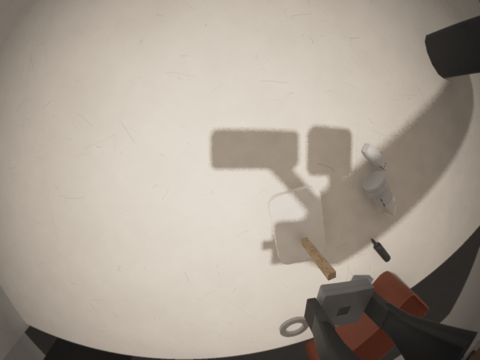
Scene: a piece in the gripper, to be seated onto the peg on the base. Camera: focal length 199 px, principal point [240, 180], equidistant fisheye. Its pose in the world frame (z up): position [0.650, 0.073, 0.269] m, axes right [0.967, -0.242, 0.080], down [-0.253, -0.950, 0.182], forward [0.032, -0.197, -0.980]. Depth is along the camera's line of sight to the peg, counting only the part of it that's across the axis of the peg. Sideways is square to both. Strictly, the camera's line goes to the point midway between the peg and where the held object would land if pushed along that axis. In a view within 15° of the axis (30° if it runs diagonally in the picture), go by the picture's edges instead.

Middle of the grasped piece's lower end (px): [338, 300]
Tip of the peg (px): [332, 276]
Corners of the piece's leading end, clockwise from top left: [320, 284], [368, 277], [352, 312], [309, 318]
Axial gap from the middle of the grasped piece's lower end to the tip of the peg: 22.6 mm
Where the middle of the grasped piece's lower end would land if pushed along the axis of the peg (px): [324, 280]
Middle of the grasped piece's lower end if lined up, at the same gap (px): [347, 295]
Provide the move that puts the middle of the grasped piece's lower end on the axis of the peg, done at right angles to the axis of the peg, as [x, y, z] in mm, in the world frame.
[6.3, 1.0, 0.0]
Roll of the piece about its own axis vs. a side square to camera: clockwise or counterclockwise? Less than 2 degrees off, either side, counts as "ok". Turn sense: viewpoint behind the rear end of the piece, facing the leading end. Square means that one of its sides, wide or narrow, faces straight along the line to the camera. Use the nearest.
Clockwise
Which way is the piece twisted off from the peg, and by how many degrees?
Clockwise, 14°
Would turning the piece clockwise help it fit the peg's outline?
No.
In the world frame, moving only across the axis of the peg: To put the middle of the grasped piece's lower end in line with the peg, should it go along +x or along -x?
+x
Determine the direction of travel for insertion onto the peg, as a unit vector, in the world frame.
[0.00, 0.00, -1.00]
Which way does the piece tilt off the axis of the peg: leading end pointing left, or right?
Right
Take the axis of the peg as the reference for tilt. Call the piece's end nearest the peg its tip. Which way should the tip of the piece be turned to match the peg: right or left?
Left
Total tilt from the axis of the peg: 8 degrees
